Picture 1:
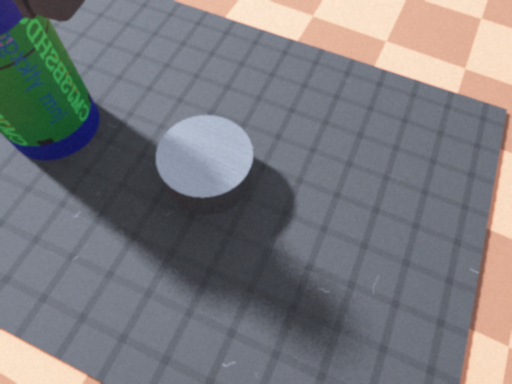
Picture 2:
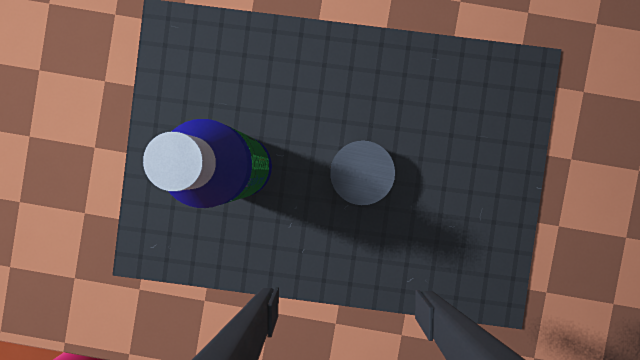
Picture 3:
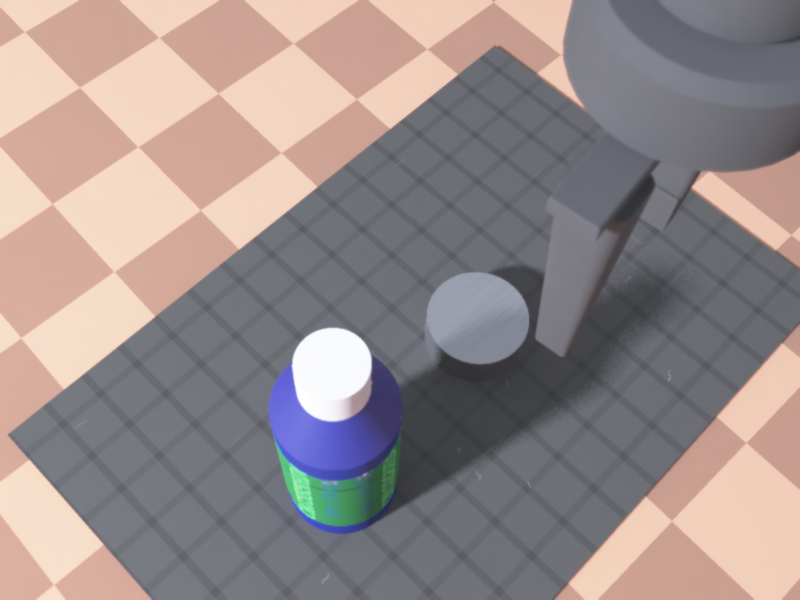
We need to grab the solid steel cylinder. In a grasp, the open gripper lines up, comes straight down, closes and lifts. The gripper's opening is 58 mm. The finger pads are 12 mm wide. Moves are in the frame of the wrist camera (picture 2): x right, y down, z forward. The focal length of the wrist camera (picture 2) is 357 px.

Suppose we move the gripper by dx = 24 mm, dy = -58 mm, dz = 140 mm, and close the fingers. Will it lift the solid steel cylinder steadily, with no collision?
Yes.

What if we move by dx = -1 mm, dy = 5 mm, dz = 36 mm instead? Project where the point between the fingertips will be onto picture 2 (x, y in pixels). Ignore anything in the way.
[339, 289]

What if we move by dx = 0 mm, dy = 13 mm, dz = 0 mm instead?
[346, 333]
